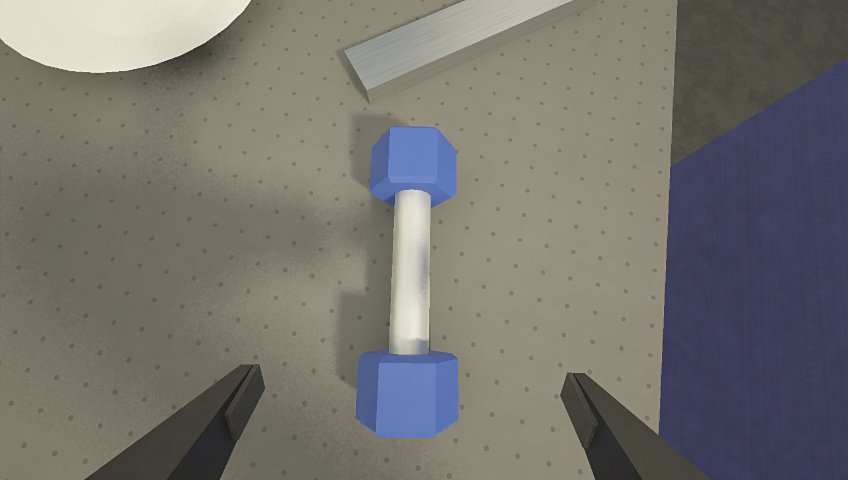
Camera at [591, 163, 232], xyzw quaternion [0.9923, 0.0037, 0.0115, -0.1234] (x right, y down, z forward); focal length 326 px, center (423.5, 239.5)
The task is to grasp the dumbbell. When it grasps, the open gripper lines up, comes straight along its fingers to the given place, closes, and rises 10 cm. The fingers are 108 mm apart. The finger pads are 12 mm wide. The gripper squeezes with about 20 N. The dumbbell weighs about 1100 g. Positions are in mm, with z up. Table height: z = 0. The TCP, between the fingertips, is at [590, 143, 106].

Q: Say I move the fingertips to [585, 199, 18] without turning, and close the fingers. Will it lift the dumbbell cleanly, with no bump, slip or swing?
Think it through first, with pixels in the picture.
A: Open fingertips: [325, 263] and [488, 268]
Their height above the table: 18 mm
Way in: clear.
The fingers overlap it by 31 mm from their tips.
Width at the pads: 23 mm
Once gripped, the pads press on it head-on.
Weight: about 1100 g
Center of mass: [410, 270]
The pads can hold that.
Answer: Yes
